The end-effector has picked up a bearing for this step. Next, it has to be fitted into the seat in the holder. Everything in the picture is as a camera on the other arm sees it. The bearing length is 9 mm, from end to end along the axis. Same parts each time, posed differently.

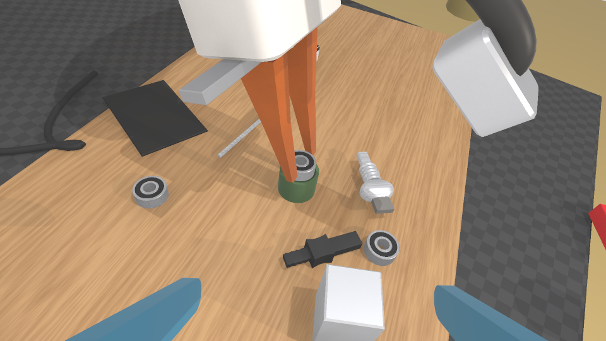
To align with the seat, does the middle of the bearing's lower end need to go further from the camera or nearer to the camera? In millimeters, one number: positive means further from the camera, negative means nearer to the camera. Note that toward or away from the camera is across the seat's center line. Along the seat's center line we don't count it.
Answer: 0.4

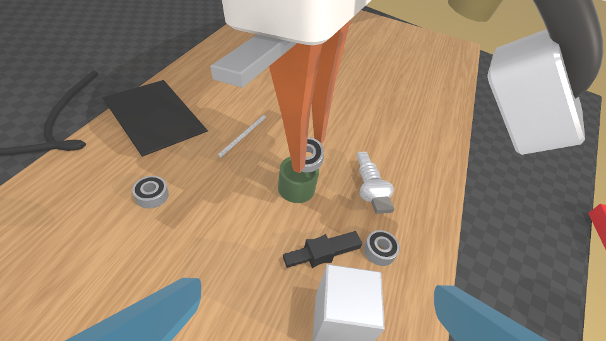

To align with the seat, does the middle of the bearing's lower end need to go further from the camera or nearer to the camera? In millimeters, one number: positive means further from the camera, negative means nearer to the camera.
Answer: 2.0

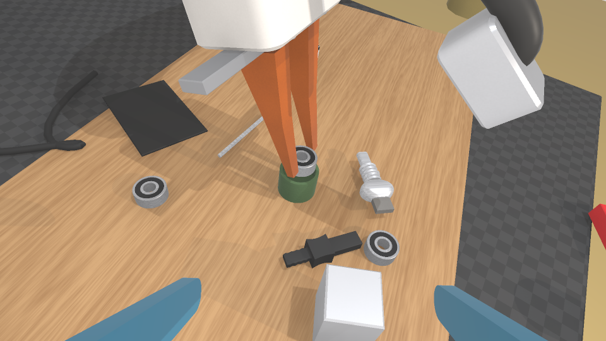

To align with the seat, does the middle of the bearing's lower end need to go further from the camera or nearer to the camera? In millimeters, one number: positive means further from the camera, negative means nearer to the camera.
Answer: 0.0

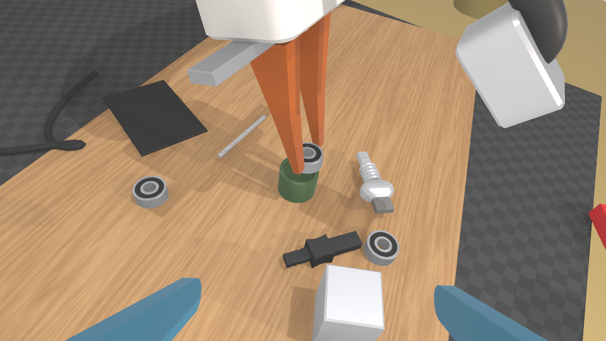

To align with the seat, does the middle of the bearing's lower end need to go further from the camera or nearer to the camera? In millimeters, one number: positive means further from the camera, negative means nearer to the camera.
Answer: 1.2
